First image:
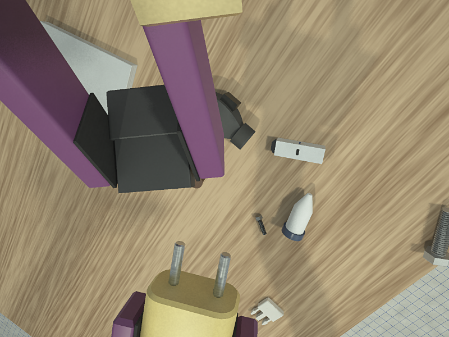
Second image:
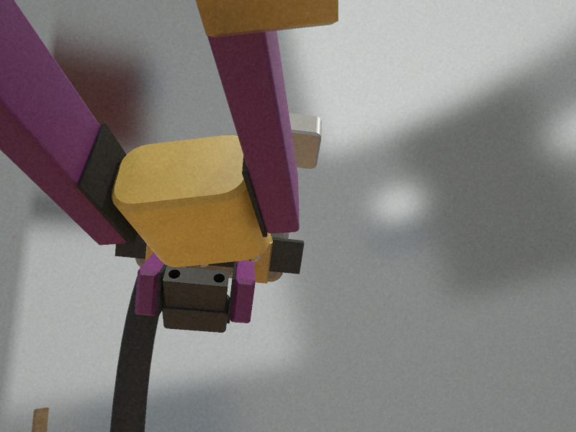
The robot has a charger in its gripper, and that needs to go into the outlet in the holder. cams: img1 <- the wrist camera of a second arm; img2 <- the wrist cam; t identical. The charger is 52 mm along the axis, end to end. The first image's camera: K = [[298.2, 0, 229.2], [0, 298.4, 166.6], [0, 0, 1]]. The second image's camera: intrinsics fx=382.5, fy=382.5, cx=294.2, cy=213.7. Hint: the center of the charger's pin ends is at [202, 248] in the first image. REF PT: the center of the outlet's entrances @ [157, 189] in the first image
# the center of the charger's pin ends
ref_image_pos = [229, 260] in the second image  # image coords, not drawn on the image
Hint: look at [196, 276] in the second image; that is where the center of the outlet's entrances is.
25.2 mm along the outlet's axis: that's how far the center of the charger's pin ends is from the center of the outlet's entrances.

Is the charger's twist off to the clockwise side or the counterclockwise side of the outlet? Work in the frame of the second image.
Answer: counterclockwise

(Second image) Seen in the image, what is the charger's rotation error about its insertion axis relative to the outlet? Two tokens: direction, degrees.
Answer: anticlockwise 3

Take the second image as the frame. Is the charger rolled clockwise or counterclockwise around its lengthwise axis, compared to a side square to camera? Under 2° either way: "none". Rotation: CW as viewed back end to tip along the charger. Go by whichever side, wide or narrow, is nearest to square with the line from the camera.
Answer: Clockwise

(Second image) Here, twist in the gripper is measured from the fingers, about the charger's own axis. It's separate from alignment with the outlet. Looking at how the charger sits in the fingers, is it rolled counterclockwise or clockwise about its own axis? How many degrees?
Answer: 3° counterclockwise

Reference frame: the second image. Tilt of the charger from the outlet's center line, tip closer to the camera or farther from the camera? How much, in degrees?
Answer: 10° farther

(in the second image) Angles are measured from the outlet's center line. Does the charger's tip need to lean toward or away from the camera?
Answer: It needs to lean toward the camera.

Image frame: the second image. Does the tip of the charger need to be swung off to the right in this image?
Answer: No.

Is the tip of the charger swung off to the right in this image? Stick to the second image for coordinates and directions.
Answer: Yes.

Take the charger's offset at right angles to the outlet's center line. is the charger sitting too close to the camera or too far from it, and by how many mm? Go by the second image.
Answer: too close to the camera, 11 mm

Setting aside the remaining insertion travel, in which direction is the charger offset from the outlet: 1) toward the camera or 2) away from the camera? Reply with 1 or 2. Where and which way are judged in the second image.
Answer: 1
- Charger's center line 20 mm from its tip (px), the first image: [194, 292]
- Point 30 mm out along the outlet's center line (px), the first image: [164, 270]
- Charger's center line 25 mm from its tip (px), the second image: [210, 223]
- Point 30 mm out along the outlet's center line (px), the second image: [197, 228]
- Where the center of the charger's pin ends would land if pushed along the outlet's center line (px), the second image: [225, 298]
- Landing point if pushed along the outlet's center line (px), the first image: [197, 185]

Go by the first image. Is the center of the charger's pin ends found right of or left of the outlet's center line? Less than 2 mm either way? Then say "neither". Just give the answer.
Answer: Right

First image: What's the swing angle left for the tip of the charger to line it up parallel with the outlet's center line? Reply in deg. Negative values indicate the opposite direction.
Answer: +13

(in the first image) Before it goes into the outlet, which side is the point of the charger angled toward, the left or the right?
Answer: It's angled toward the right.
